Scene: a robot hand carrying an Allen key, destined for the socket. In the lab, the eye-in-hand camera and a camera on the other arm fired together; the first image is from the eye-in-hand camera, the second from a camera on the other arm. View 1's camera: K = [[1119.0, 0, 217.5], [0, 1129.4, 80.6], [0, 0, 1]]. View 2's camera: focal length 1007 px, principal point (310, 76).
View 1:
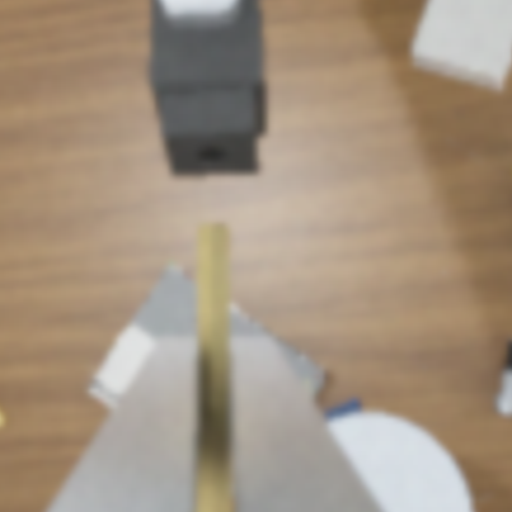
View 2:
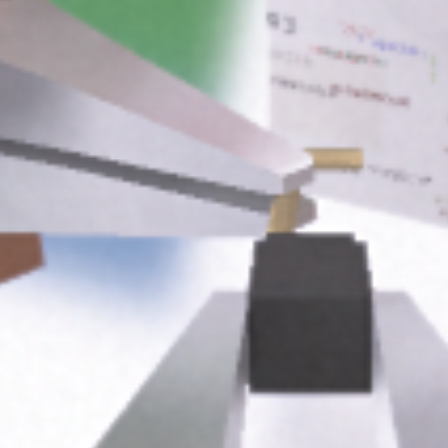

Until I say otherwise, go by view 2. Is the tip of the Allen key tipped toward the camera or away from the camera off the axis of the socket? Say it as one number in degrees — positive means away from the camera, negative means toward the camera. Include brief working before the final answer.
Tip at (278, 239)
10 mm back along its center line: (282, 216)
If it were straight, that would be at (279, 216)
The difference has a component of 0.7 px toward the camera
At about 5.09 px/mm, that's 0.7 / 5.09 = 0.1 mm
Its tail end leans asin(0.1 / 10) = 1° that way, so its tip points away from the camera
Answer: 1
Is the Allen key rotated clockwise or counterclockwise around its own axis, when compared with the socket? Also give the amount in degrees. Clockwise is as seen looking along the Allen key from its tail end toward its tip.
Hard to tell from this view: probably between 25° clockwise and 9° counterclockwise. I'd look again from closer, or from another side.
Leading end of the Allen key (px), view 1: (213, 227)
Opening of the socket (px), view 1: (211, 156)
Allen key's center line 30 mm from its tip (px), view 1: (214, 461)
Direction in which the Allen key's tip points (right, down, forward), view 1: [0.00, -0.89, 0.46]
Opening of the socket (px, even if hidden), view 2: (310, 269)
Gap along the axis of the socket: 13.5 mm
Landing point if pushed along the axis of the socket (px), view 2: (275, 273)
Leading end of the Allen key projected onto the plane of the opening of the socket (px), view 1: (212, 137)
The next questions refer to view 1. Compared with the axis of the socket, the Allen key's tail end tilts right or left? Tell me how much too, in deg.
0°
